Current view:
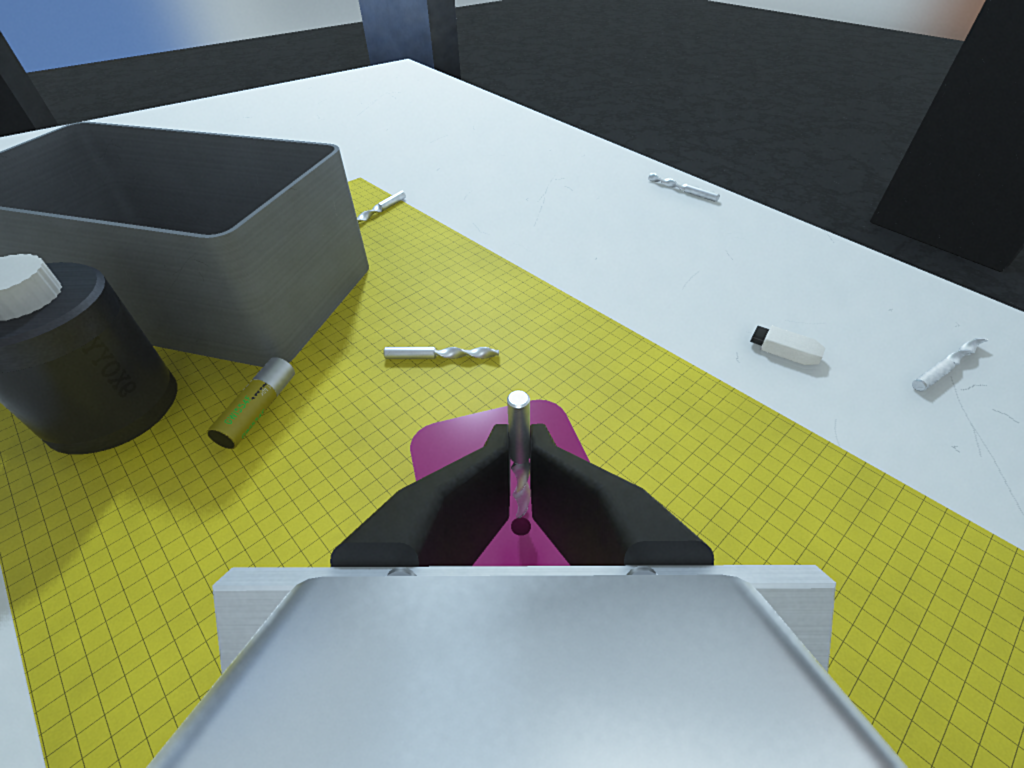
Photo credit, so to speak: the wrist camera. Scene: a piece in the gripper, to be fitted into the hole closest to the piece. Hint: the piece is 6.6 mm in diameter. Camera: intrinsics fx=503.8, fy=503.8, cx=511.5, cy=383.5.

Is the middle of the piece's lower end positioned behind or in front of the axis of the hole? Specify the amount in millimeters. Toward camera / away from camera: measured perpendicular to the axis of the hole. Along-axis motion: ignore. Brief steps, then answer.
Bottom at (521, 511), hole at (520, 526)
Gap along the axis ≈ 1.6 mm
Pushed straight in, it lands at (521, 513)
Its miss has a component of 12.4 px away from the viewer
Scale that way ≈ 2.41 px/mm
Offset = 12.4 / 2.41 = 5.1 mm
Answer: 5.1 mm behind

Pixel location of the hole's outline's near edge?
(521, 535)

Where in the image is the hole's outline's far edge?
(520, 517)

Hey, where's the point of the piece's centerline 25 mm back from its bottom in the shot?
(520, 473)

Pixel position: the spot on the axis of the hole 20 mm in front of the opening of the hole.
(520, 497)

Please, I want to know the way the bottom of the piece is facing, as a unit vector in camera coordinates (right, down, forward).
[0.03, 0.70, 0.71]

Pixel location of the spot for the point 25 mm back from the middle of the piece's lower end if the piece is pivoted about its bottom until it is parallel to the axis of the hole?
(521, 473)
